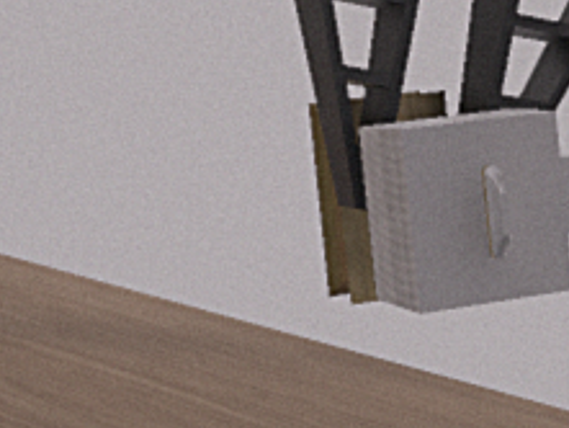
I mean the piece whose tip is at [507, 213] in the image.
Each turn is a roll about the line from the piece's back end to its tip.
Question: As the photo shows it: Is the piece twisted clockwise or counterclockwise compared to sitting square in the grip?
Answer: counterclockwise
